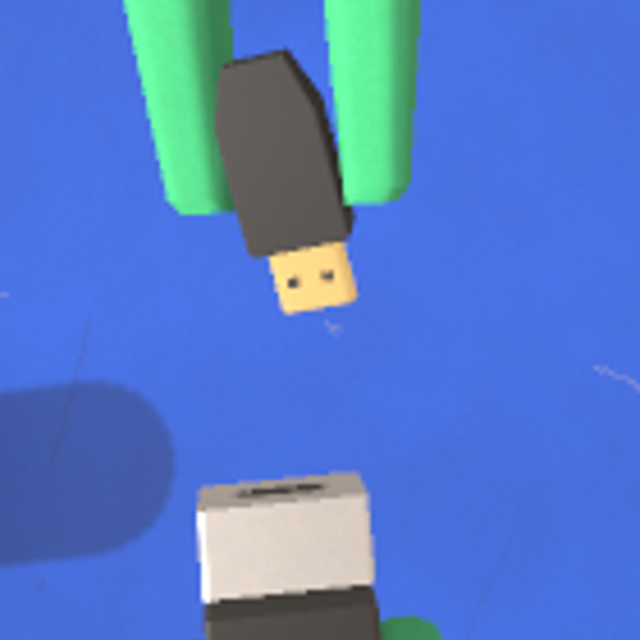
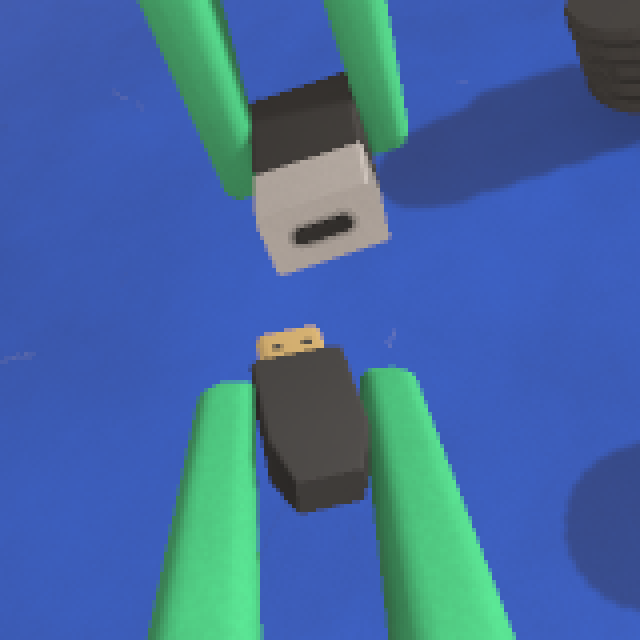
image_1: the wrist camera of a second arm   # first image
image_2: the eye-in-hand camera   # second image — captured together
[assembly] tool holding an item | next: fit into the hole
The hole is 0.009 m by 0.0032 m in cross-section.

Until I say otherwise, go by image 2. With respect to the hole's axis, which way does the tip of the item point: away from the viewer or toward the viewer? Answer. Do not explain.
away
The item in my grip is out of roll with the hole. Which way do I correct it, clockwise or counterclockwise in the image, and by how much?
Counterclockwise, by 16°.
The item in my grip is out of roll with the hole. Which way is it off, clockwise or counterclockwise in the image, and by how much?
Clockwise, by 16°.
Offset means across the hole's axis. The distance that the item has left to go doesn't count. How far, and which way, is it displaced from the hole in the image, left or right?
6 mm left
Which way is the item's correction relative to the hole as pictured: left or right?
Right
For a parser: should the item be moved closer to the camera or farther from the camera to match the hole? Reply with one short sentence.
It should be moved farther from the camera.
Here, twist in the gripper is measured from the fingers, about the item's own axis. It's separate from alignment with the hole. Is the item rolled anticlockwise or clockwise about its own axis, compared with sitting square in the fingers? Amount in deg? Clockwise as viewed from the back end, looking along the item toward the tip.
1° anticlockwise
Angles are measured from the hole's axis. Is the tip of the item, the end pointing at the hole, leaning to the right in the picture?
No
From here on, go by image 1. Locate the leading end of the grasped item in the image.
(320, 304)
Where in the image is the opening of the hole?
(280, 490)
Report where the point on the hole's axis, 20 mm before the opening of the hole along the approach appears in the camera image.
(264, 288)
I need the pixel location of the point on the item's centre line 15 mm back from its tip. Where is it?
(283, 168)
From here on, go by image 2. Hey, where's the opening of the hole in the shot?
(323, 229)
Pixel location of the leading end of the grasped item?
(288, 338)
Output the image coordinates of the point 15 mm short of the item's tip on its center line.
(309, 415)
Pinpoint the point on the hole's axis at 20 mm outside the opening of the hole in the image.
(339, 354)
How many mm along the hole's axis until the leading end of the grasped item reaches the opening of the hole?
18 mm
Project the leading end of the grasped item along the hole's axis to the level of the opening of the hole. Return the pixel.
(278, 226)
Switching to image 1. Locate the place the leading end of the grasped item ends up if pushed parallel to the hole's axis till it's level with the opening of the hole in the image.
(337, 491)
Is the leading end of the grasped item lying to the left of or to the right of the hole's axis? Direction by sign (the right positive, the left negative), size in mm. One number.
6
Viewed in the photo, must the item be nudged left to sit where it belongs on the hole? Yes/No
Yes
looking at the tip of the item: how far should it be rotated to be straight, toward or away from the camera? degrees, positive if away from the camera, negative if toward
-17°
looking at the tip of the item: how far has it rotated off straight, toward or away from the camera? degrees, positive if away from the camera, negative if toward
+17°
